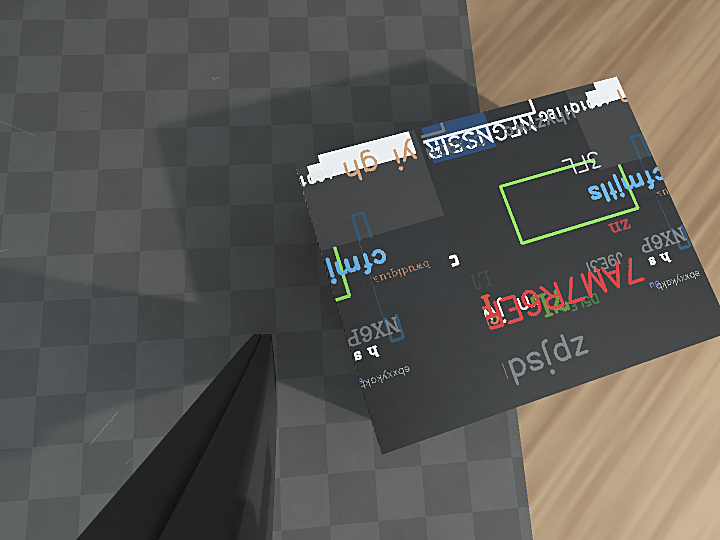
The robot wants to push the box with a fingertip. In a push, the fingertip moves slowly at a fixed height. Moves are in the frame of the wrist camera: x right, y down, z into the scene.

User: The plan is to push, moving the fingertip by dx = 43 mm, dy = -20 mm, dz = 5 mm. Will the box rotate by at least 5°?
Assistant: No

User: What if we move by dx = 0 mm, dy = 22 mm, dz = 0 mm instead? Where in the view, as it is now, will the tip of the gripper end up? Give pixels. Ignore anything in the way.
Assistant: (265, 420)
